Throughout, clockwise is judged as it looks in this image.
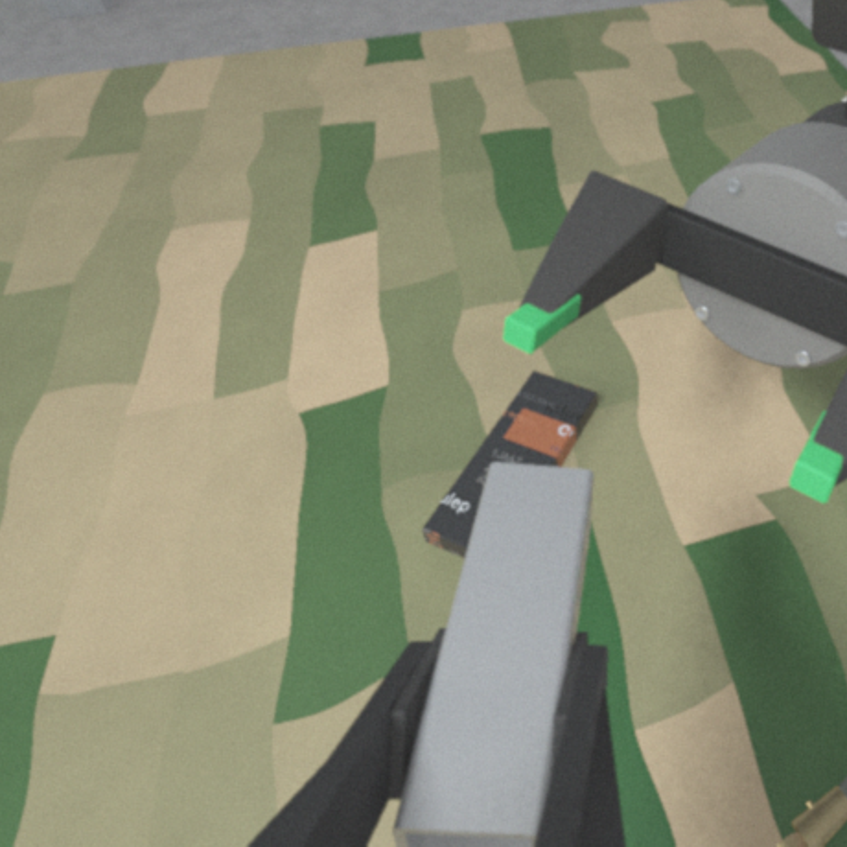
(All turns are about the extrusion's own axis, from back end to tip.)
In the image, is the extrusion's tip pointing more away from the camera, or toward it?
away
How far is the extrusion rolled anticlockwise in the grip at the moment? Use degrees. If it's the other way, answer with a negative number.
-5
